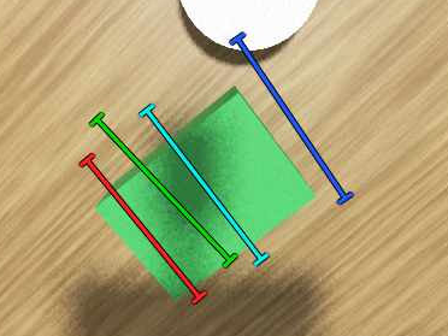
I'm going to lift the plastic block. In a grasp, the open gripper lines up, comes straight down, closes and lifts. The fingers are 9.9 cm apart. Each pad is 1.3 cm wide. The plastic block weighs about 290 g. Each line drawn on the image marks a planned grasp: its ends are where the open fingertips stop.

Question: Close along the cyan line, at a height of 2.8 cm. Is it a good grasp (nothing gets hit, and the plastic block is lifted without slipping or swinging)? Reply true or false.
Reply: true
